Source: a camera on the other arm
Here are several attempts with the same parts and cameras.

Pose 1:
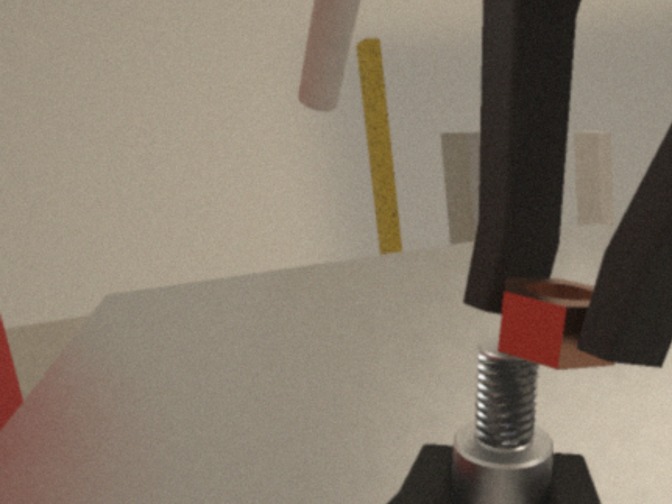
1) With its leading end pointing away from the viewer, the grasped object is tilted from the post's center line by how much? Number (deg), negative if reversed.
-3
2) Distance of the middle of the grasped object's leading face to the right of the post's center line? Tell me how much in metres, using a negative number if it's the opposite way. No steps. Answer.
0.0080
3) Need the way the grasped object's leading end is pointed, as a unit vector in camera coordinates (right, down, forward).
[-0.11, 0.98, 0.18]

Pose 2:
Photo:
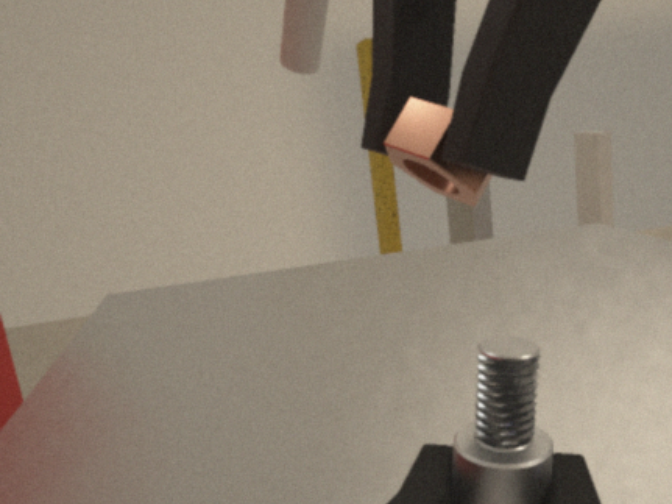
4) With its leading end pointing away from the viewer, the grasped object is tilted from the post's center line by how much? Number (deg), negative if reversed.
-22
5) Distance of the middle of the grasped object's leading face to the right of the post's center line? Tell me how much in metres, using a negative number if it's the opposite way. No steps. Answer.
-0.0160
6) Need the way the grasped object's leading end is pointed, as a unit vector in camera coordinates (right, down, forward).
[-0.47, 0.87, -0.15]

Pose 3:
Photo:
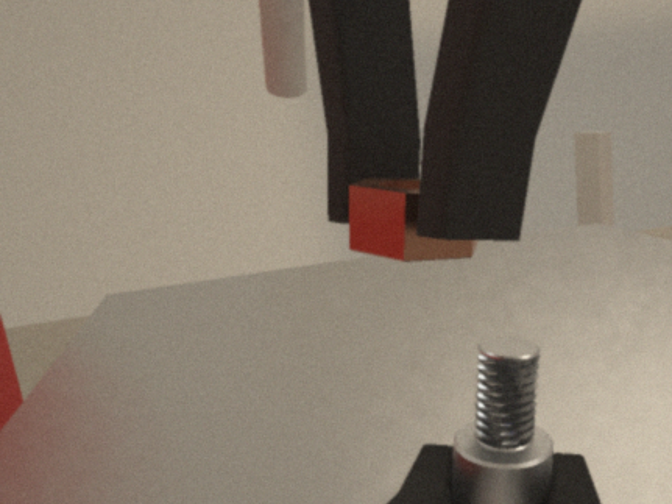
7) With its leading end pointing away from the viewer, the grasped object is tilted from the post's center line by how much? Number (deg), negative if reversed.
0
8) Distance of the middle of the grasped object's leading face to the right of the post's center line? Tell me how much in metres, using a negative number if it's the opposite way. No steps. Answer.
-0.0168
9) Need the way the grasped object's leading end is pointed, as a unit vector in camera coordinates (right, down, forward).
[-0.05, 0.97, 0.23]
